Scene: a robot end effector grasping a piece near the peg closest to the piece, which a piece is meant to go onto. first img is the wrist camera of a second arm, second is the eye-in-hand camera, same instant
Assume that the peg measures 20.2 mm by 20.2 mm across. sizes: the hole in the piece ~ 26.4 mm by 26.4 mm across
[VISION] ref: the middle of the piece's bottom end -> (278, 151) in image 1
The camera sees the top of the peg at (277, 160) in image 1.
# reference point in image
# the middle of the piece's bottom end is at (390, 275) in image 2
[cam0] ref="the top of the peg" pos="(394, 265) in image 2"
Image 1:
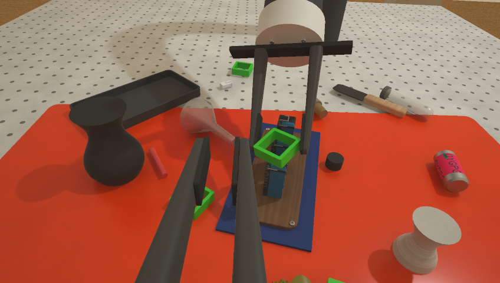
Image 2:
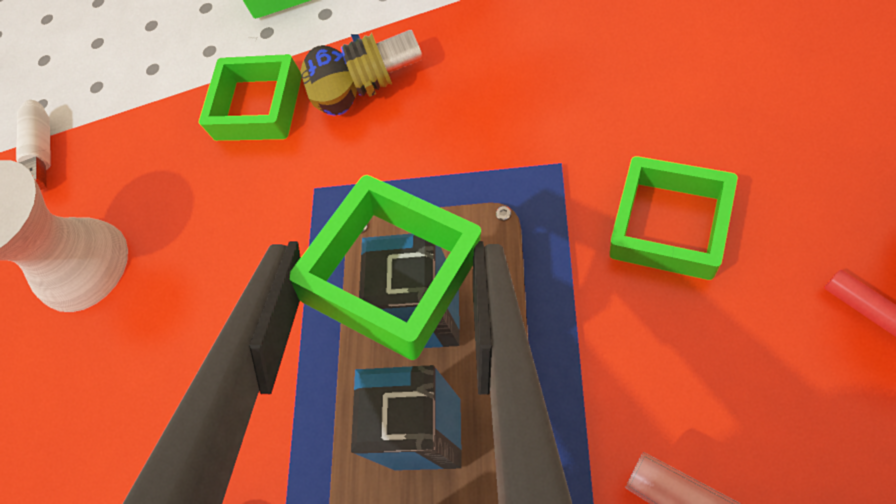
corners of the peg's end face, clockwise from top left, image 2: (366, 240), (424, 235), (424, 292), (363, 296)
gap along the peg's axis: 7.2 mm

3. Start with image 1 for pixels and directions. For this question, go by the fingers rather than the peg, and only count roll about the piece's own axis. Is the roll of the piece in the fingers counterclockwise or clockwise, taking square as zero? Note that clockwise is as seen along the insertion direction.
clockwise

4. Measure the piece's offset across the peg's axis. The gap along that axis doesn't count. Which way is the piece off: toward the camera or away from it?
Away from the camera, 5.9 mm.
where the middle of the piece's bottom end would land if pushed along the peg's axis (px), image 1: (277, 156)

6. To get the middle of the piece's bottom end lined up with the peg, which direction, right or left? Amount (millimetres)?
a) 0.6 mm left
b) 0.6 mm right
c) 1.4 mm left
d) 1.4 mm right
b

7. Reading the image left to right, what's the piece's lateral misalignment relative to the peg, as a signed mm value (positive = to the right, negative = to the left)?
-0.6 mm
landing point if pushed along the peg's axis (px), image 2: (397, 285)

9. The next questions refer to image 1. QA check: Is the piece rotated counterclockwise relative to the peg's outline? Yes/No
No

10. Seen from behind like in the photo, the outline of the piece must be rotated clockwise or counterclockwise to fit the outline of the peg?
counterclockwise

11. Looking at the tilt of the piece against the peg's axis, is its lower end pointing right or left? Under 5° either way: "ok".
right

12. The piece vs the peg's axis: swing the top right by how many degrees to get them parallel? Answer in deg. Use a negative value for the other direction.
+11
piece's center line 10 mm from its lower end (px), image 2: (387, 256)
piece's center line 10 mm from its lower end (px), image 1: (277, 144)
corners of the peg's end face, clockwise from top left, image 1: (270, 154), (286, 157), (284, 168), (267, 164)
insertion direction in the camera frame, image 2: [0.18, 0.41, 0.90]

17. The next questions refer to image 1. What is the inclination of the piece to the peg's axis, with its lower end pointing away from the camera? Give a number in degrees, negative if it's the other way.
+4

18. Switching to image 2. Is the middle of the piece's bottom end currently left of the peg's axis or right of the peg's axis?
right
